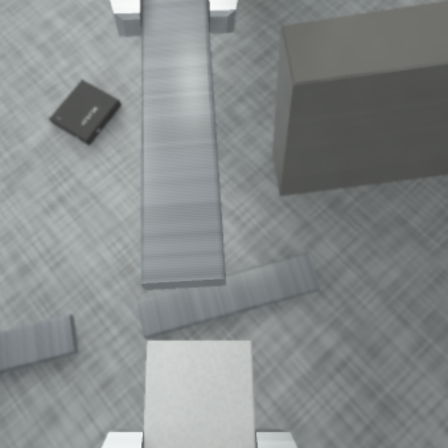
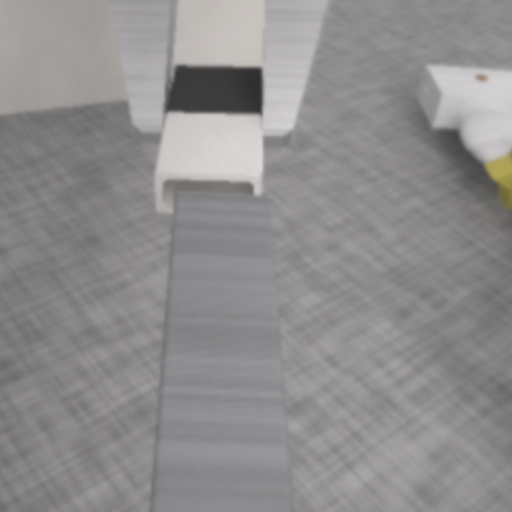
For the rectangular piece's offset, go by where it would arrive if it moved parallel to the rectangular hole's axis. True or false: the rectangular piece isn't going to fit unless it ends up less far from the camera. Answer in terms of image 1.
False

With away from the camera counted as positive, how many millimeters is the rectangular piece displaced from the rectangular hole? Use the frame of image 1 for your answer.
-5 mm

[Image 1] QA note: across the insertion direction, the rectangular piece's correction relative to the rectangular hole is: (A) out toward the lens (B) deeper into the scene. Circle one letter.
B

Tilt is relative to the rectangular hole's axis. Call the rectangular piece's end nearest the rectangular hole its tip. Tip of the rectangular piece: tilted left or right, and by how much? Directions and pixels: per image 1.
Right by 3°

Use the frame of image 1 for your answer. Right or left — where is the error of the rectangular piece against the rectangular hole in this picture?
Left

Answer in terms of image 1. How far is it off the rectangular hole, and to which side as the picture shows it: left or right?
3 mm to the left
